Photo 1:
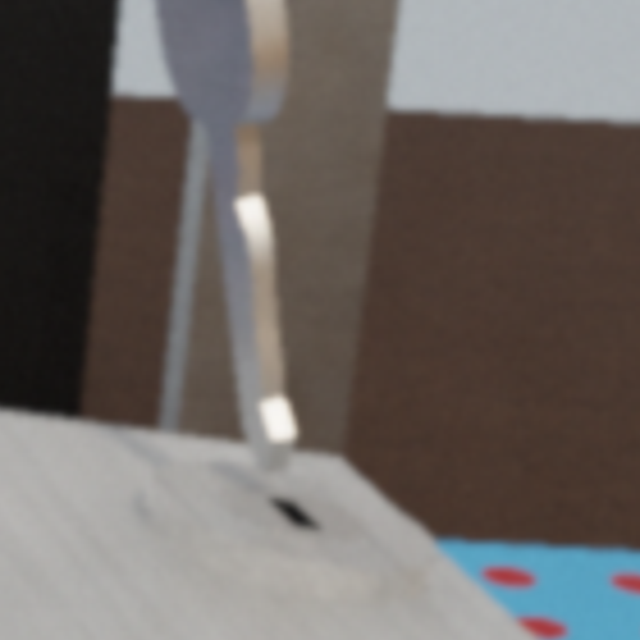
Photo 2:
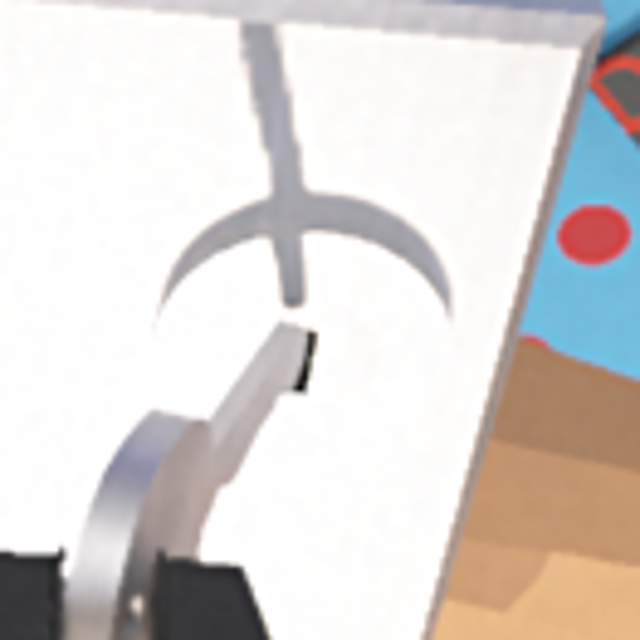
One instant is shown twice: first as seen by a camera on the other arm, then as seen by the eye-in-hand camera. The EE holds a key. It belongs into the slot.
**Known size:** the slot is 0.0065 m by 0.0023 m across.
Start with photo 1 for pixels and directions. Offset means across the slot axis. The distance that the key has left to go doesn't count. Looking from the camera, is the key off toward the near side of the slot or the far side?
Far side
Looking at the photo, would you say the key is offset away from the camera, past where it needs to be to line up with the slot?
Yes
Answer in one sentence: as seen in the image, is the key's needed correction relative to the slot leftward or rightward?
Its needed correction is rightward.
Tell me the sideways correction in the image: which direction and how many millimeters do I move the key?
Right, 2.4 mm
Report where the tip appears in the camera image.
[273, 469]
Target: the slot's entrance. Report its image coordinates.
[294, 514]
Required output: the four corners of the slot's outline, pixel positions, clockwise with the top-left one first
[265, 497], [292, 501], [323, 530], [295, 527]
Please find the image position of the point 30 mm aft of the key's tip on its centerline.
[227, 85]
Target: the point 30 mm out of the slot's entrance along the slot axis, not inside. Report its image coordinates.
[393, 140]
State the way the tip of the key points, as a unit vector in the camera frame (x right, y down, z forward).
[0.12, 0.97, 0.22]
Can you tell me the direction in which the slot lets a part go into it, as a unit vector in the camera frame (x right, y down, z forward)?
[-0.24, 0.93, 0.27]
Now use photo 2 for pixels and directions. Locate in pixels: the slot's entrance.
[300, 362]
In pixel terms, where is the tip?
[294, 341]
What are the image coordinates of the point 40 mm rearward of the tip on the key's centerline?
[116, 608]
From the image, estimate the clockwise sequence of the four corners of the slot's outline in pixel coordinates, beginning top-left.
[291, 325], [322, 328], [308, 397], [278, 394]
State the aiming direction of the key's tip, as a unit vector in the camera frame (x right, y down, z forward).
[0.37, -0.42, 0.83]
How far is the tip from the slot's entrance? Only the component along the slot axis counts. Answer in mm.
2.3 mm
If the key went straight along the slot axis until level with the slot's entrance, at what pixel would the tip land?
[293, 324]
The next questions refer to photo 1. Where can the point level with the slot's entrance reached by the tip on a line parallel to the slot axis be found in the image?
[266, 496]
